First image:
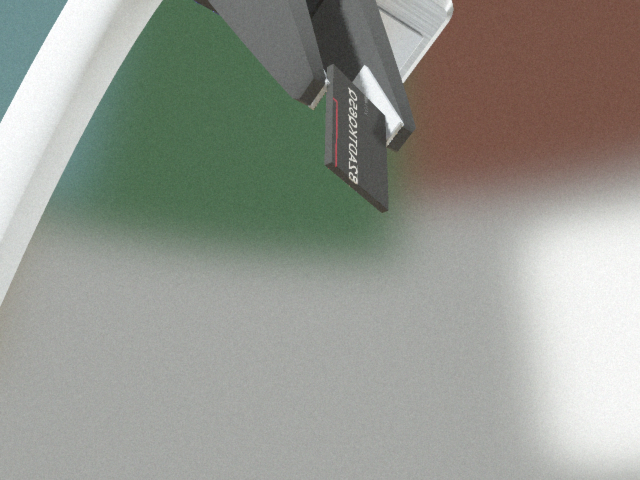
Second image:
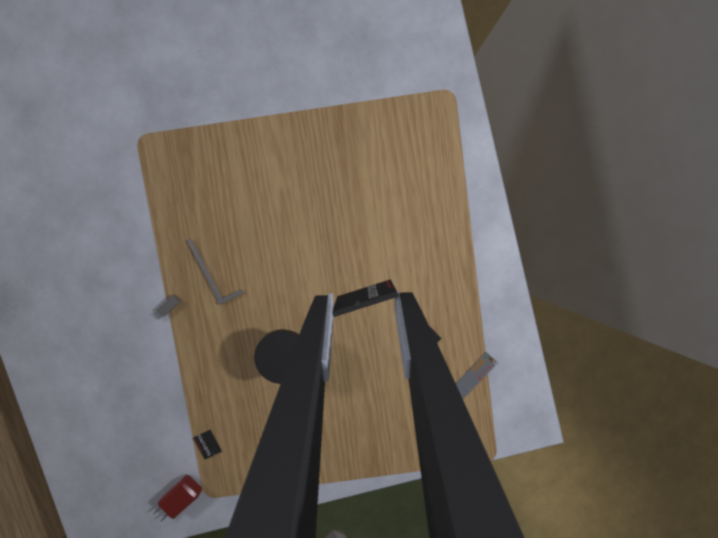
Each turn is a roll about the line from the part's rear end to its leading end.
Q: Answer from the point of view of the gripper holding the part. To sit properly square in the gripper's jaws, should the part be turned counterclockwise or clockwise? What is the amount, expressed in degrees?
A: Clockwise, 16°

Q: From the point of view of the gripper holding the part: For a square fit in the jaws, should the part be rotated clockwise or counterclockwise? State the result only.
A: Clockwise

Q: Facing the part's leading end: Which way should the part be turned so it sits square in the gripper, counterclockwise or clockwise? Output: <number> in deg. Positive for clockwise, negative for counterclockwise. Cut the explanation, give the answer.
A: -16

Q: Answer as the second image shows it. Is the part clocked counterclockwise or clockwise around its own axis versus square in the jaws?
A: Counterclockwise
